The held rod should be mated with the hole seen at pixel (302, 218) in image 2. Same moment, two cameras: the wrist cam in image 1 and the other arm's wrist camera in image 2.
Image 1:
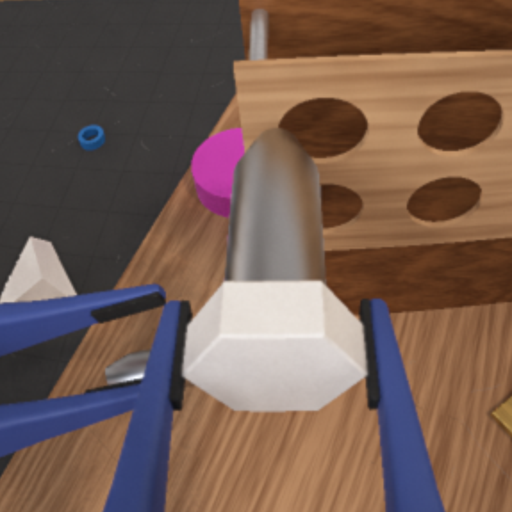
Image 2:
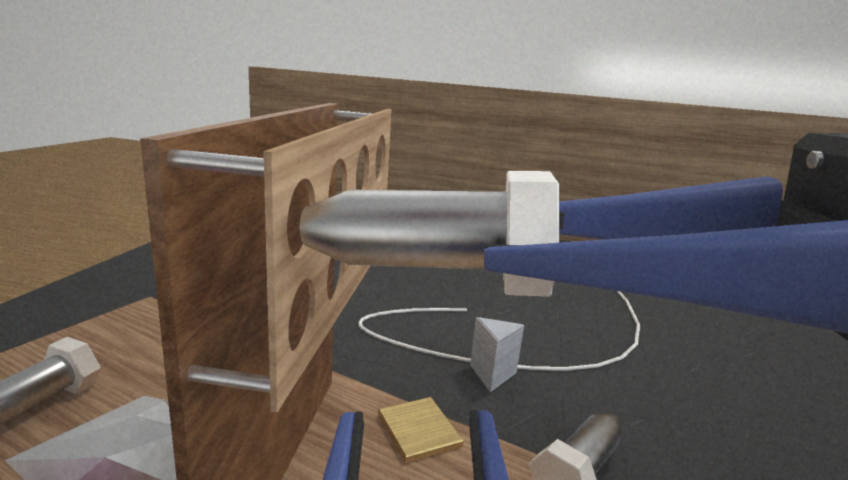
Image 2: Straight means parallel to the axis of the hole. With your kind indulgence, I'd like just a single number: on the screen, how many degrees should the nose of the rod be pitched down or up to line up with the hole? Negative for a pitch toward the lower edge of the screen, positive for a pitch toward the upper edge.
+5°
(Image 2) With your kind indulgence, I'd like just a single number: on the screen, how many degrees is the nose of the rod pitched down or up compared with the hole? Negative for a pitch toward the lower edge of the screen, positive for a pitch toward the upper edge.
-5°
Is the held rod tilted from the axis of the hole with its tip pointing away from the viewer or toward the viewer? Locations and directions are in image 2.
Away
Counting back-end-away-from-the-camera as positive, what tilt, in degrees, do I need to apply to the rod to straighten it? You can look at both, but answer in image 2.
2 degrees
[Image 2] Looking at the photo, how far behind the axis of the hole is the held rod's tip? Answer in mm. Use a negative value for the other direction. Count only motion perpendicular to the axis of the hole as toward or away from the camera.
-12.5
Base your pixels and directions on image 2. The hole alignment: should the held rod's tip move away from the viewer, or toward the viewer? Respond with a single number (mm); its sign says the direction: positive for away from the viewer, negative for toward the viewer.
12.5
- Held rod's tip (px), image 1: [276, 145]
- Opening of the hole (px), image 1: [323, 132]
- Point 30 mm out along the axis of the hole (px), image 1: [330, 219]
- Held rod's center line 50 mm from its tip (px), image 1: [275, 301]
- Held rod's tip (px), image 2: [307, 226]
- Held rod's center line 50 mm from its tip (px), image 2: [483, 230]
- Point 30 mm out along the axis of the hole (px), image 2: [397, 229]
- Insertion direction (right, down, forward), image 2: [-0.99, -0.11, 0.10]
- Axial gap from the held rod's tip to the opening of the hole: 6.1 mm
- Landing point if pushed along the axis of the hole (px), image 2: [286, 223]
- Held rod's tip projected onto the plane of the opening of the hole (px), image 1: [276, 129]
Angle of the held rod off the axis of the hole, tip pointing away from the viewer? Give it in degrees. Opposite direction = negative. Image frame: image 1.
5
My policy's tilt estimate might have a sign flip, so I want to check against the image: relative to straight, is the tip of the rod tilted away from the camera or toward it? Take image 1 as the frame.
The tip is tilted away from the camera.
